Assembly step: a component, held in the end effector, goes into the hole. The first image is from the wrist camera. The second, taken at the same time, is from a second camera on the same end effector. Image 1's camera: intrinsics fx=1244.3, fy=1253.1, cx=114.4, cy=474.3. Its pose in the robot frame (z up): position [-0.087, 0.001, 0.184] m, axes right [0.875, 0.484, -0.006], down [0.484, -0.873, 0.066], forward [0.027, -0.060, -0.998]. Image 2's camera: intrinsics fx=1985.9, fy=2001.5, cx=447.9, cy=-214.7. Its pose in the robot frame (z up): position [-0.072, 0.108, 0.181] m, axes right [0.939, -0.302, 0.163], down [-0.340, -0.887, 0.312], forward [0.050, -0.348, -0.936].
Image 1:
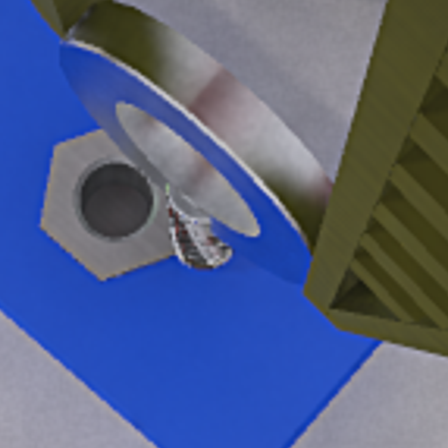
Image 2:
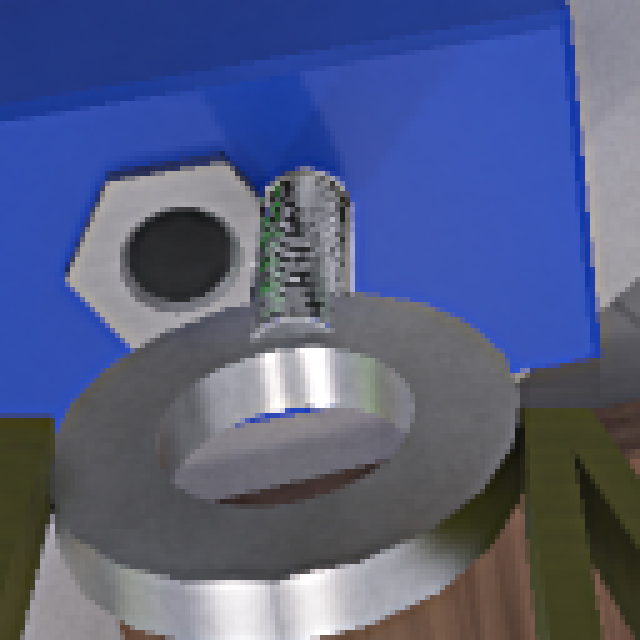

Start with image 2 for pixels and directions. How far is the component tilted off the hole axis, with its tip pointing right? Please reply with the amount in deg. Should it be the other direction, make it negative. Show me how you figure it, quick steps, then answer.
Tip at [307, 209]
30 mm back along its center line: [291, 420]
If it were straight, that would be at [348, 428]
The difference has a component of 55.3 px left
At about 14.35 px/mm, that's 55.3 / 14.35 = 3.9 mm
Its tail end leans asin(3.9 / 30) = 7° that way, so its tip points right
Answer: 7

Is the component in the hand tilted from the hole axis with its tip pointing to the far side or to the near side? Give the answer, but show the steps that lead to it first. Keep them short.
Tip at [307, 209]
30 mm back along its center line: [291, 420]
If it were straight, that would be at [348, 428]
The difference has a component of 14.5 px to the near side
At about 12.12 px/mm, that's 14.5 / 12.12 = 1.2 mm
Its tail end leans asin(1.2 / 30) = 2° that way, so its tip points to the far side
Answer: Far side

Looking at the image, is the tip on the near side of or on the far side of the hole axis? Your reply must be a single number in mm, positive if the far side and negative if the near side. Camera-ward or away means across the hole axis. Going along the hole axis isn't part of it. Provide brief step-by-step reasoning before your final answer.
Tip at [307, 209], hole at [181, 260]
Gap along the axis ≈ 1.0 mm
Pushed straight in, it lands at [306, 203]
Its miss has a component of 37.5 px to the near side
Scale that way ≈ 10.41 px/mm
Offset = 37.5 / 10.41 = 3.6 mm
Answer: -3.6
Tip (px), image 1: [204, 238]
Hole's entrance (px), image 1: [116, 199]
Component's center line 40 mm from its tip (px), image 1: [203, 129]
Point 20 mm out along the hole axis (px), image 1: [115, 169]
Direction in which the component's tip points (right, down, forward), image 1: [0.07, 0.05, 1.00]
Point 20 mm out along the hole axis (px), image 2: [190, 403]
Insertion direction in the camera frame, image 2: [-0.16, -0.31, 0.94]
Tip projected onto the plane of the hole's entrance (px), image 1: [204, 239]

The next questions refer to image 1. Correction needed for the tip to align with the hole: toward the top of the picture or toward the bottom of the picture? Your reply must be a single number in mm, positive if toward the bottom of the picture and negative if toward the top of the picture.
-4.8

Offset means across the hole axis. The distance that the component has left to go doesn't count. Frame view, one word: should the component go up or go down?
up
